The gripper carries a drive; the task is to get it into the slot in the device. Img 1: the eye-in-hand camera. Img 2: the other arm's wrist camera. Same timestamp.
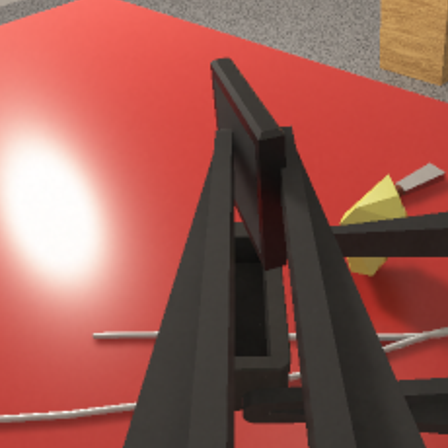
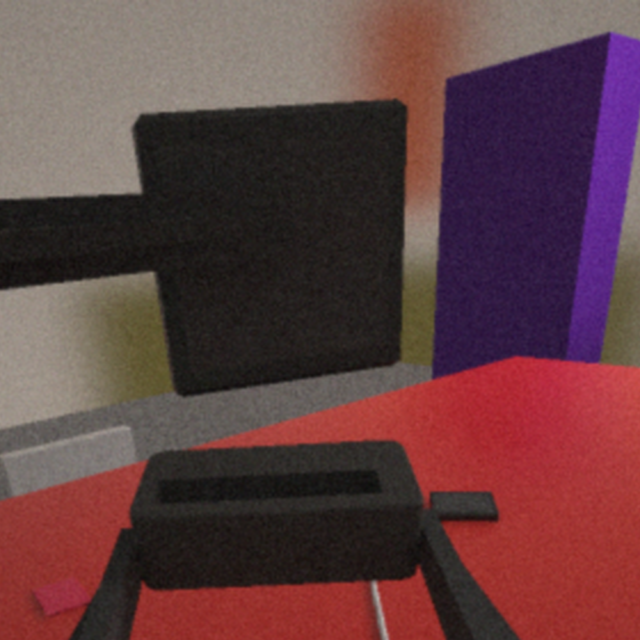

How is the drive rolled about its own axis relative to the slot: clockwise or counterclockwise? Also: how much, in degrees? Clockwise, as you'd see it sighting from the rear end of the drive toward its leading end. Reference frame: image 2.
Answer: Counterclockwise, 16°

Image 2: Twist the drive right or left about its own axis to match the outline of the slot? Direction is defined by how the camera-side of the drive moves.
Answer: Left

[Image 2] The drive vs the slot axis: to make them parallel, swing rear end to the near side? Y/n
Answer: Yes

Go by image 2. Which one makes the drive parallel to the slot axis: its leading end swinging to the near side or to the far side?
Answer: Far side

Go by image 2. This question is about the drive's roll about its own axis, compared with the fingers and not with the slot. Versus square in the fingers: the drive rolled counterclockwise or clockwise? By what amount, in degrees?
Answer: Counterclockwise, 16°
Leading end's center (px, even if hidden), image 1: (251, 219)
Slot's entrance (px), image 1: (249, 289)
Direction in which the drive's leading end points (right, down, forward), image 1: [0.05, 0.82, 0.56]
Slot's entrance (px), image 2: (266, 486)
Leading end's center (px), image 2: (288, 379)
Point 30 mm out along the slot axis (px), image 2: (256, 360)
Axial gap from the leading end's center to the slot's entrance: 25.6 mm
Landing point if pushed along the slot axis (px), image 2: (293, 484)
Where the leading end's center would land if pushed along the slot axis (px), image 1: (248, 275)

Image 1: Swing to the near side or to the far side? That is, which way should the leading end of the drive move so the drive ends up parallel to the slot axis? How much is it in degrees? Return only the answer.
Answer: Near side, 1°
